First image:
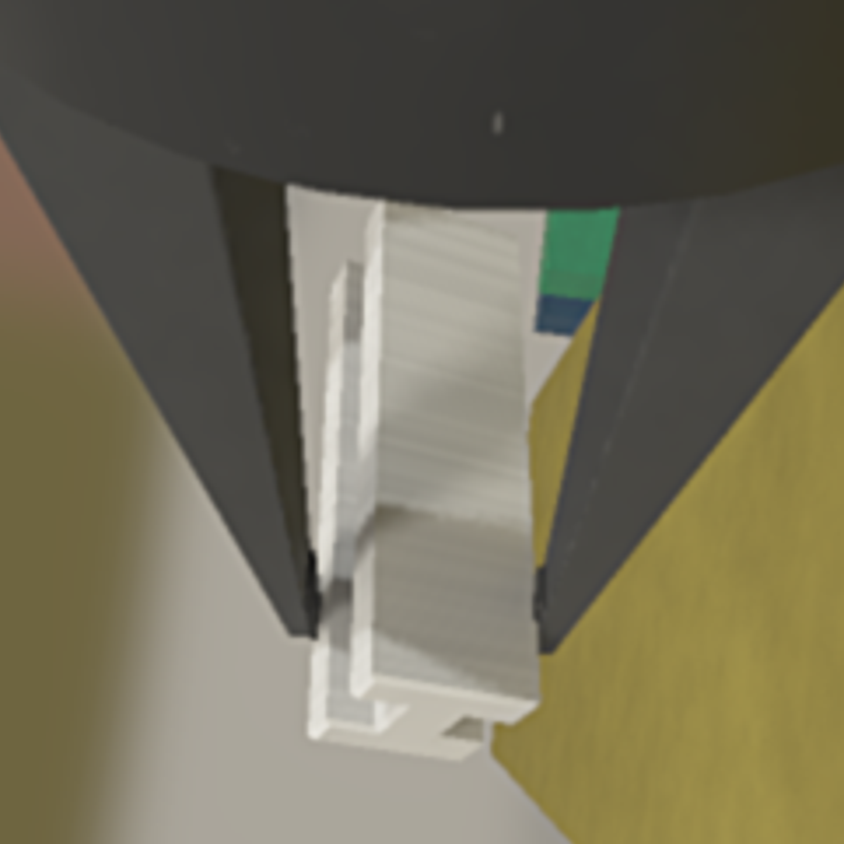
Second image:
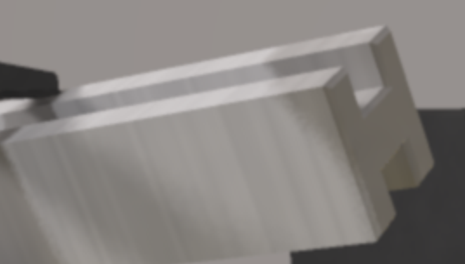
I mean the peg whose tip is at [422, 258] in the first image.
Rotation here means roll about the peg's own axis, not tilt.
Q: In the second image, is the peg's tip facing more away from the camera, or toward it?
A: toward
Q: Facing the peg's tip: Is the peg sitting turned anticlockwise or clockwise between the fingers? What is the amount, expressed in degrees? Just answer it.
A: 22° anticlockwise
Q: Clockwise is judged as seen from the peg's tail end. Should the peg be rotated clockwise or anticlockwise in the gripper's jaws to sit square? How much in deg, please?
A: 22° anticlockwise
